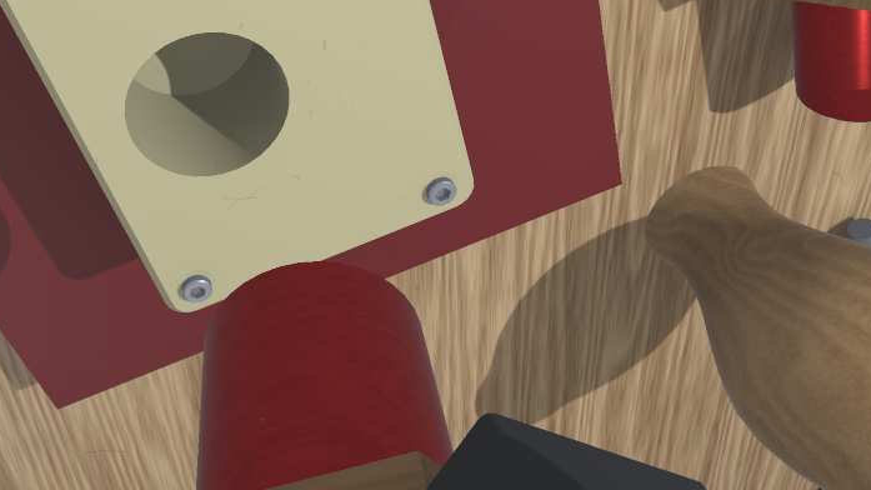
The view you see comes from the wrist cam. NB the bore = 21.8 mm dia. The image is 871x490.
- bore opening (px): (208, 107)
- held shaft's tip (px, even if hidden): (312, 337)
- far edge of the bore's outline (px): (230, 171)
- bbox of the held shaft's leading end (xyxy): [224, 266, 399, 402]
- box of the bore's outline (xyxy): [124, 32, 289, 176]
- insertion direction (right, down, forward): [-0.21, -0.52, 0.83]
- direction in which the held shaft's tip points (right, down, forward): [-0.02, -0.47, 0.88]
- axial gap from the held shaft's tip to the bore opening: 38.7 mm
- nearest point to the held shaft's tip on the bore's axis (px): (271, 309)
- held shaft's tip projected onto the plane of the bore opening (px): (240, 133)
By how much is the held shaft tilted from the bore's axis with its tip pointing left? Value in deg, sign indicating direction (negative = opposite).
-9
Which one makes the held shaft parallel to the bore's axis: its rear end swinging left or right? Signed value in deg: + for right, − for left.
9
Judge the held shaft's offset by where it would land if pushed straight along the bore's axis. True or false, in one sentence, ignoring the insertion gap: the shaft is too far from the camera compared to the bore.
True, it is too far from the camera.
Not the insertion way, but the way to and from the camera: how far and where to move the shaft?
5.5 mm closer to the camera
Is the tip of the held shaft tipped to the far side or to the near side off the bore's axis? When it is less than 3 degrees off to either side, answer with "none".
far side
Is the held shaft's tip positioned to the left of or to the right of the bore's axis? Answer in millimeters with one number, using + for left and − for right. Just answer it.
-3.0
